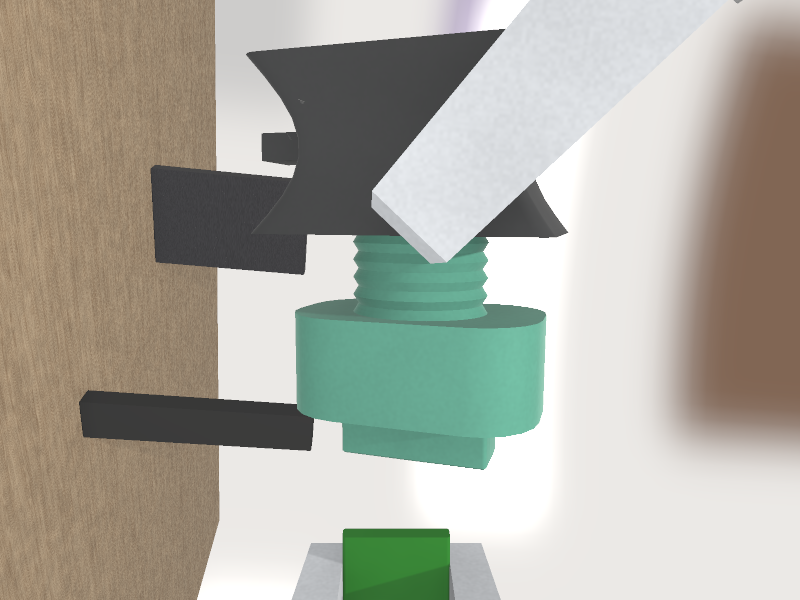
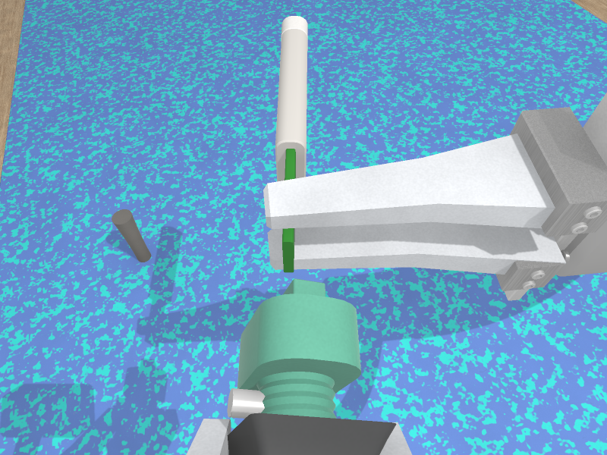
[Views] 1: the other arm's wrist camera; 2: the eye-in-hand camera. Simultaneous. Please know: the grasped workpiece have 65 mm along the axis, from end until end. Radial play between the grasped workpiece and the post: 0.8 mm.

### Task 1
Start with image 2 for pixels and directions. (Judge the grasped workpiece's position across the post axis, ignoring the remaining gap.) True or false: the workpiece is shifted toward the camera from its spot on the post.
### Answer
True

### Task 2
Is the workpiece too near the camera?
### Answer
Yes

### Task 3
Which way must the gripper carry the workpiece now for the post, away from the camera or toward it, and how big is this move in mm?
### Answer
Away from the camera, 4.0 mm.

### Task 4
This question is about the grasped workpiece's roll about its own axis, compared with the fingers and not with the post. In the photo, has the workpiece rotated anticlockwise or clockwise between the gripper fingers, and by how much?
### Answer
It has rotated 18° clockwise between the fingers.

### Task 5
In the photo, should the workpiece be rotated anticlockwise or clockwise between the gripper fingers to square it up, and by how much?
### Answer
It should be rotated 18° anticlockwise between the fingers.

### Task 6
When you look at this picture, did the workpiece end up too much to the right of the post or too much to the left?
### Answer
right

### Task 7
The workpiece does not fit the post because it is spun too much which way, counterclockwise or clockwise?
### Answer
clockwise
